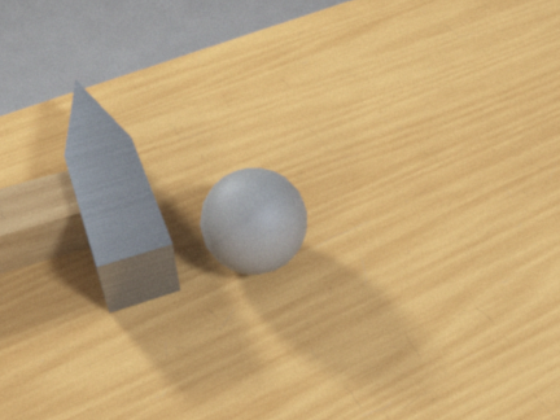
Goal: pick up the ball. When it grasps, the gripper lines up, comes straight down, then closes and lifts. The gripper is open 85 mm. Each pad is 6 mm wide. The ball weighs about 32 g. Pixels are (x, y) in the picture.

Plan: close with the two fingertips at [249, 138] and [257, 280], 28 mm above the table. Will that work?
Yes
